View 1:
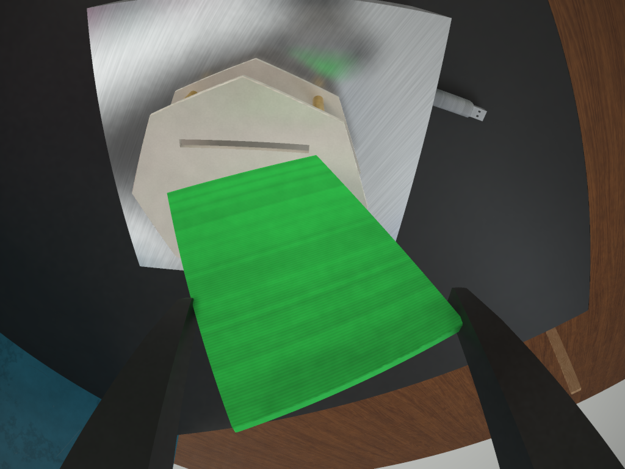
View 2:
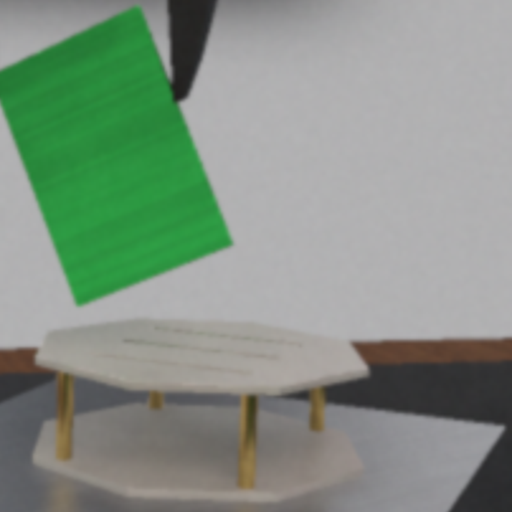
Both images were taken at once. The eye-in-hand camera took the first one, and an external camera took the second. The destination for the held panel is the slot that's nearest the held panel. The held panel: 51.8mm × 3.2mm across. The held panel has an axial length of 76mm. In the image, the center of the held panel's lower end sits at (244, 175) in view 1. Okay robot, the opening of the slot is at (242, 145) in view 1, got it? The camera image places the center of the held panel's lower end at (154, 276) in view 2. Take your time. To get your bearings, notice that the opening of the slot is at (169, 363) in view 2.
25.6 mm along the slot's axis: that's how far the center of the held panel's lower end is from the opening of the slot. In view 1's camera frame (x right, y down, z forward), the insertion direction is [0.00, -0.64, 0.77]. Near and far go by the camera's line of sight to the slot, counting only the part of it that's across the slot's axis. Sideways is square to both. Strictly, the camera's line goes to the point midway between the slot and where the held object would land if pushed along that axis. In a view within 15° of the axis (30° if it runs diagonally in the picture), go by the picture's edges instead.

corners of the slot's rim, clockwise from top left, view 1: (179, 139), (309, 145), (308, 153), (180, 147)
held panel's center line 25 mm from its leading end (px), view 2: (124, 198)
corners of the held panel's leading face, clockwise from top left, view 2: (76, 307), (231, 245), (234, 245), (80, 306)
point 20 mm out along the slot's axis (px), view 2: (171, 296)
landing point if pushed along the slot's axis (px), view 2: (151, 362)
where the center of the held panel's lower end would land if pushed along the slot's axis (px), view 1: (255, 142)
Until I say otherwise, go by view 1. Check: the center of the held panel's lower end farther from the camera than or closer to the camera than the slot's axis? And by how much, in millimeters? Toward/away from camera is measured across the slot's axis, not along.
3.0 mm closer
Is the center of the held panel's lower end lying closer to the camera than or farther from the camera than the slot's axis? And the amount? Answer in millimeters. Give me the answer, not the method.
3.0 mm closer
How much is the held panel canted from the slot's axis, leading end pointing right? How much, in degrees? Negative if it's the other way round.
-24
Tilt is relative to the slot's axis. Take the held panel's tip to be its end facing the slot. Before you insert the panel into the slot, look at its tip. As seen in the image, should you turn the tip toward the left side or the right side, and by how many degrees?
The right side, 24 degrees
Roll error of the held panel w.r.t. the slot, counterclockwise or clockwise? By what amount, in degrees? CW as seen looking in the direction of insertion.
5° counterclockwise
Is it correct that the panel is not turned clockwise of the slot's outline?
Yes
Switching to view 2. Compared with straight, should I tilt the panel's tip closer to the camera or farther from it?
Farther from the camera.
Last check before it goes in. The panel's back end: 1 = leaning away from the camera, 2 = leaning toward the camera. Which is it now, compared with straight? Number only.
1
